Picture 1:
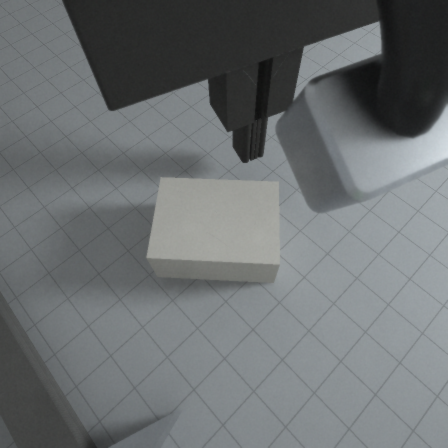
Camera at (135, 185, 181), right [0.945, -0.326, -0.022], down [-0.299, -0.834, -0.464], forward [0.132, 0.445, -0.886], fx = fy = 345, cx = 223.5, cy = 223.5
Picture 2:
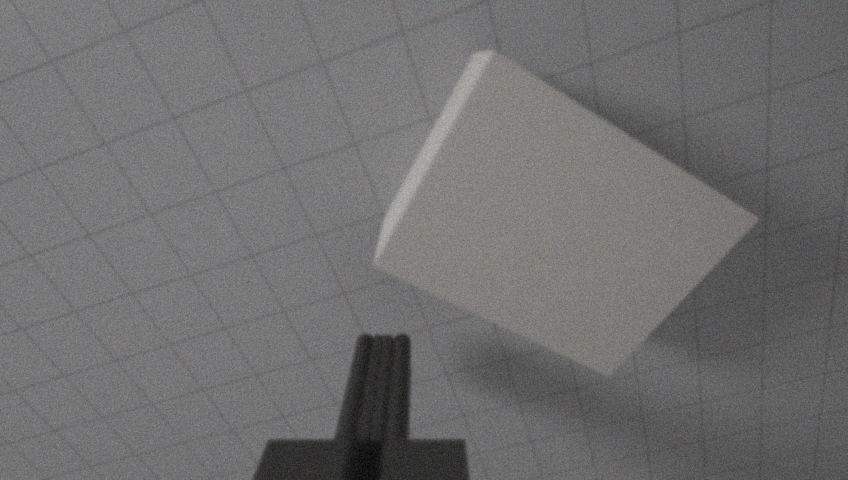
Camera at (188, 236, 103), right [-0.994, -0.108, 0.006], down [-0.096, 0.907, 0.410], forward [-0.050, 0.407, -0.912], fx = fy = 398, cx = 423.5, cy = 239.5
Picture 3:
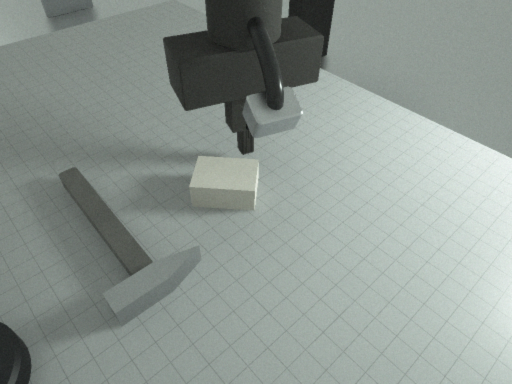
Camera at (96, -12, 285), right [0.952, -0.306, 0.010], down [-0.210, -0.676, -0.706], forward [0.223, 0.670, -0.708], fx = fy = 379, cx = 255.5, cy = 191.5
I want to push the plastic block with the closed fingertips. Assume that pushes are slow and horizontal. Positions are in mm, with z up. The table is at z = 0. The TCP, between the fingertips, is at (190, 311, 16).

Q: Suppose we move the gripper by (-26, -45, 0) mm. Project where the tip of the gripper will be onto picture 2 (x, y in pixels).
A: (510, 217)

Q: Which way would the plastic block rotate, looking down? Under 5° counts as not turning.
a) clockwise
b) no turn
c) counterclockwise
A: a

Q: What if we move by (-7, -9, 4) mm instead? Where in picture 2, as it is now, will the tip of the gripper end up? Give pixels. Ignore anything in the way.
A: (411, 344)

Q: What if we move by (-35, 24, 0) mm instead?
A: (493, 428)

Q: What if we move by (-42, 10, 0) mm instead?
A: (525, 397)

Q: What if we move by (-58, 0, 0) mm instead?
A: (590, 375)
